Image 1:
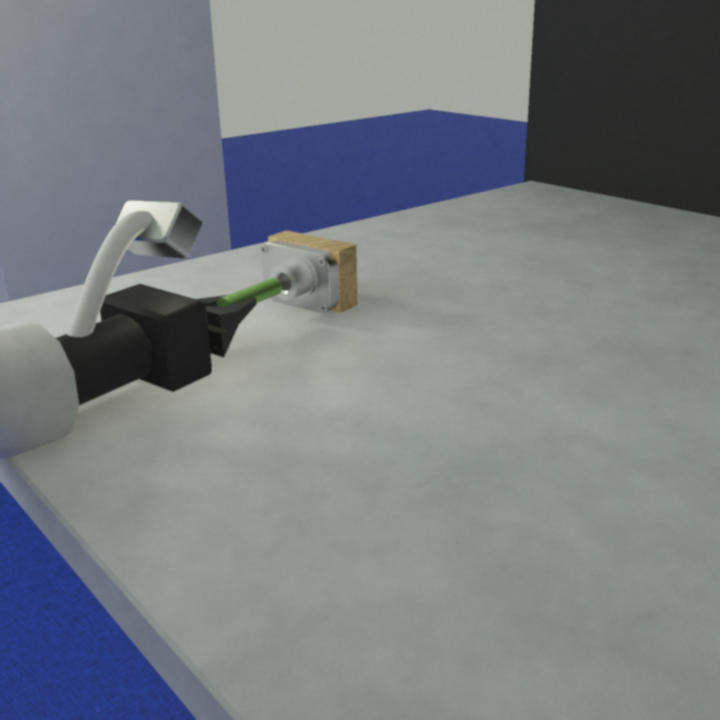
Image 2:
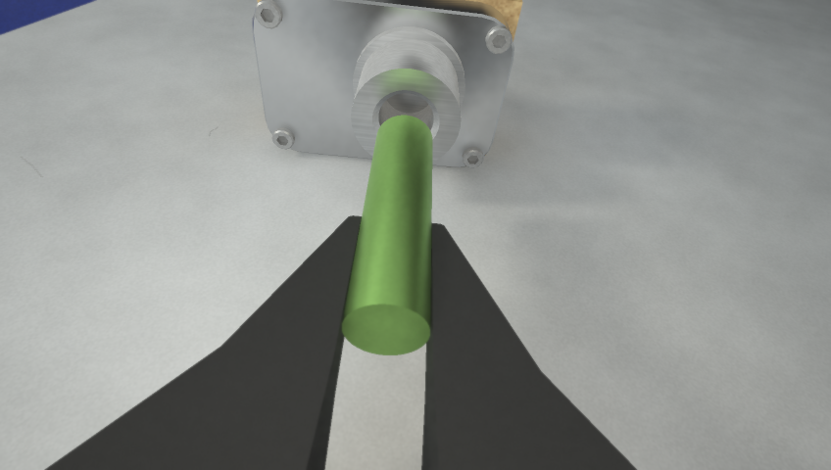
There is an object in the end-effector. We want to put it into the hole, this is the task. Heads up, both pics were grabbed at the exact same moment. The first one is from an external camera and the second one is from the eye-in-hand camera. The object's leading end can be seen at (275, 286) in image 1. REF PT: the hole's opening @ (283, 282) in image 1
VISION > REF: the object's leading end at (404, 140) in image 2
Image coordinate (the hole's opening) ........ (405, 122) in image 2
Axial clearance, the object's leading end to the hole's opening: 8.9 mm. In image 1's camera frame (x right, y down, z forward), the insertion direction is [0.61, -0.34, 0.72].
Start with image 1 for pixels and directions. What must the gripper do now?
It's lined up and straight, so push it straight in.
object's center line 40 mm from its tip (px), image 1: (237, 301)
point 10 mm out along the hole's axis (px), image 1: (274, 286)
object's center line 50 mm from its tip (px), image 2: (388, 309)
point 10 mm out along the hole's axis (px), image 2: (403, 143)
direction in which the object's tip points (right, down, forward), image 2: [0.03, -0.69, 0.72]
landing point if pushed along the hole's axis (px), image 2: (406, 122)
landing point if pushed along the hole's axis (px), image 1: (283, 282)
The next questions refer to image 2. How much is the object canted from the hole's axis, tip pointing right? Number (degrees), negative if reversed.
0
